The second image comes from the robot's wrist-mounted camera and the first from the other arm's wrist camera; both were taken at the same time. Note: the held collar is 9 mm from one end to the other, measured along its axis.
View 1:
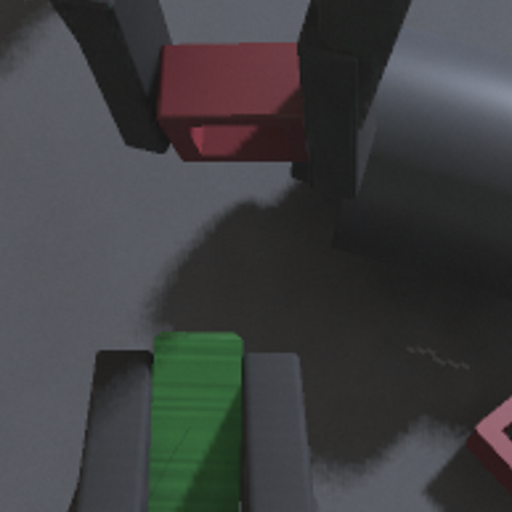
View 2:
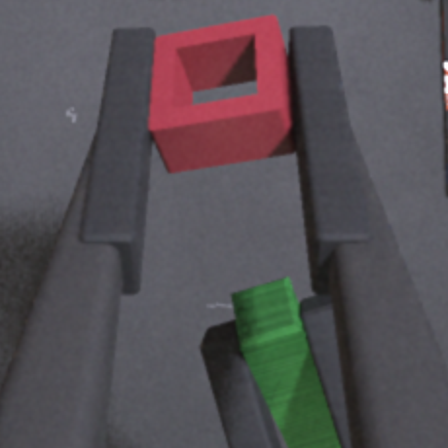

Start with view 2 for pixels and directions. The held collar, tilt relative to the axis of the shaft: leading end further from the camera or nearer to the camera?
further

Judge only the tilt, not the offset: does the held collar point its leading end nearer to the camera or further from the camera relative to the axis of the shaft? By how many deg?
further, 3°

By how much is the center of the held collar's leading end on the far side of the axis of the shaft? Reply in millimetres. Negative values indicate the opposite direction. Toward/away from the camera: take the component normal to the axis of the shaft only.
10.8

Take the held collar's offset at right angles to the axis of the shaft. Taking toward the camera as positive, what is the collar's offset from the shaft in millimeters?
-10.8 mm

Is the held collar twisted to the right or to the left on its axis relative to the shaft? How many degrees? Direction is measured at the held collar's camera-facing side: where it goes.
left, 9°

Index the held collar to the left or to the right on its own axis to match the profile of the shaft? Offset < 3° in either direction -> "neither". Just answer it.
right

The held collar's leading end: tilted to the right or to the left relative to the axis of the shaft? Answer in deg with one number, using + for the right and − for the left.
-1

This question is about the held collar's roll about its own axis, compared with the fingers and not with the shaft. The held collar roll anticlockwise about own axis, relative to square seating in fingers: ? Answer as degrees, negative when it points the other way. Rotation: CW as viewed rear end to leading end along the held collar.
0
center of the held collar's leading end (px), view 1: [240, 141]
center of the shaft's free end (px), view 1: [198, 339]
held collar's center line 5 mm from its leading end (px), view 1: [242, 100]
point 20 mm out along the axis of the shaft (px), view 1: [202, 153]
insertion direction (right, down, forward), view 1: [-0.03, 0.97, -0.23]
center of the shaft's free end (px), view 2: [263, 308]
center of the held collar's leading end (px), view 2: [230, 114]
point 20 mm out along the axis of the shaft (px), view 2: [224, 218]
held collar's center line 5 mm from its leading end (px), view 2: [221, 89]
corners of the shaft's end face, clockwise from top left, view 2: [235, 293], [283, 279], [294, 324], [243, 339]
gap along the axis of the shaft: 25.7 mm
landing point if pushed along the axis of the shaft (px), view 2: [277, 233]
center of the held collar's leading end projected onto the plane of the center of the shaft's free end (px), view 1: [236, 359]
